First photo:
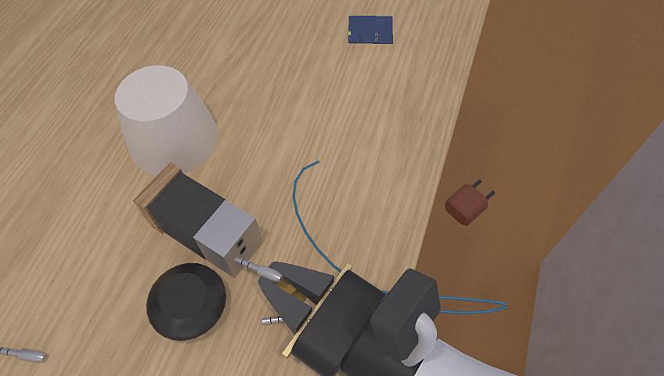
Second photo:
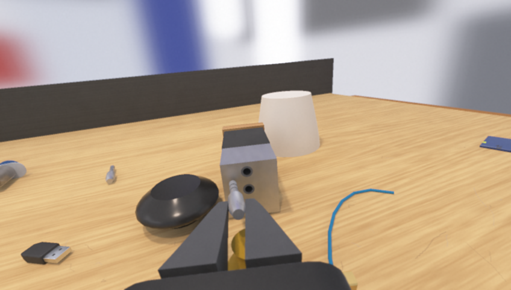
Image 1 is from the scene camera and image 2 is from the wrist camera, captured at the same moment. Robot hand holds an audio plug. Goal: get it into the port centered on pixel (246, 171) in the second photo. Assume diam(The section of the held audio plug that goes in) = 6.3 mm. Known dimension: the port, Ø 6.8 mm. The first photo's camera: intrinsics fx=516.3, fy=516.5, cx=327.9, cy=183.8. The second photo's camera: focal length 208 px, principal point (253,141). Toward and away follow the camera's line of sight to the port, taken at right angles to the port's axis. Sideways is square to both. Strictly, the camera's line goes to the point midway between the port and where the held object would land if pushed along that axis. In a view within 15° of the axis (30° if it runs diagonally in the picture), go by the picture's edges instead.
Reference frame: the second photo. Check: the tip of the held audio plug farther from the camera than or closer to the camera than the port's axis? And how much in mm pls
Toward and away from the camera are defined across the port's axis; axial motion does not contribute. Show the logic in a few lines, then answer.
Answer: The second photo: tip at (232,183), port at (246,171)
The first photo: tip at (235,258), port at (240,243)
Let g be the gap along the axis, d the offset away from the second photo's camera, and s the offset to the right in the second photo
s ≈ -12.6 mm
In the second photo it looks 8.4 mm out along the axis: 0.47 g + 0.88 d + 0.07 s = 8.4
In the first photo it looks 4.6 mm out along the axis: 0.92 g + 0.36 d + 0.12 s = 4.6
Solving: g = 3.2 mm, d = 8.8 mm
So: Farther, 8.8 mm

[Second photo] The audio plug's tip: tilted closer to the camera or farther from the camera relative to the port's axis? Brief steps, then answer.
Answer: If it were straight, the audio plug would be seen about 31° from end-on
It's seen about 20° from end-on
Its tail end leans 31 - 20 = 11° closer to the camera, so its tip points farther from the camera
So: Farther

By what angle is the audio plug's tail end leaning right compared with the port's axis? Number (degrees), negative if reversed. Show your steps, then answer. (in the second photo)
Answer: Tip at (232,183)
50 mm back along its center line: (238,211)
If it were straight, that would be at (232,225)
The difference has a component of 6.6 px right
At about 1.62 px/mm, that's 6.6 / 1.62 = 4.1 mm
Its tail end leans asin(4.1 / 50) = 5° that way, so its tip points left
So: 5
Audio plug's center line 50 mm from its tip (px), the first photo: (278,277)
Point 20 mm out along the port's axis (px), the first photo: (256,253)
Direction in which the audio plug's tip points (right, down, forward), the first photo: [-0.87, -0.30, 0.40]
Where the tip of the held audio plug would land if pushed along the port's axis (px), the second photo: (232,181)
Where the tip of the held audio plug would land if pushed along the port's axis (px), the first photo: (233,256)
